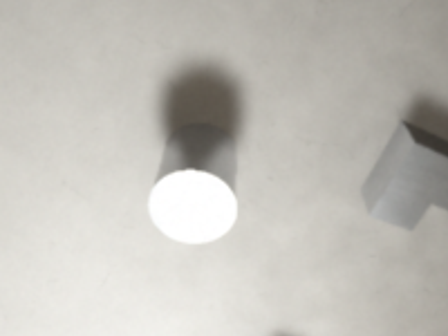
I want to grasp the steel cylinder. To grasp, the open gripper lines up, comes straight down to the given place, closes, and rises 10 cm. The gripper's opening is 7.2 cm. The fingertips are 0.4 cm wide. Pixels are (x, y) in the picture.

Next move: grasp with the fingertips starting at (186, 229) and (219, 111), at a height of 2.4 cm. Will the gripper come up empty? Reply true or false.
false
